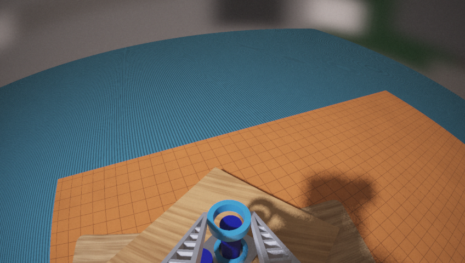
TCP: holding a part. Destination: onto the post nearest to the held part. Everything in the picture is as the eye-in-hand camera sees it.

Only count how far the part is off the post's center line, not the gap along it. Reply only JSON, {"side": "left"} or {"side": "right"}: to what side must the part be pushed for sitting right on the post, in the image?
{"side": "right"}
